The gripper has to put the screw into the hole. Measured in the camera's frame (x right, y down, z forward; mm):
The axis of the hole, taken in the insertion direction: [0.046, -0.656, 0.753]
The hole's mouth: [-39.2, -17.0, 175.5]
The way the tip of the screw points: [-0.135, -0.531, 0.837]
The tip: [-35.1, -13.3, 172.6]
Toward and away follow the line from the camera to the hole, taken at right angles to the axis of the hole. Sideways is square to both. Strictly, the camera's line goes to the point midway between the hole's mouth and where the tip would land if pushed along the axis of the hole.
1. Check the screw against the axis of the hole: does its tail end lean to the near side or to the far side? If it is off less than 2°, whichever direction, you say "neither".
Near side
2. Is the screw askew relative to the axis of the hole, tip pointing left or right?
Left
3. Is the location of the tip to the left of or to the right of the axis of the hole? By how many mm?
4.4 mm right
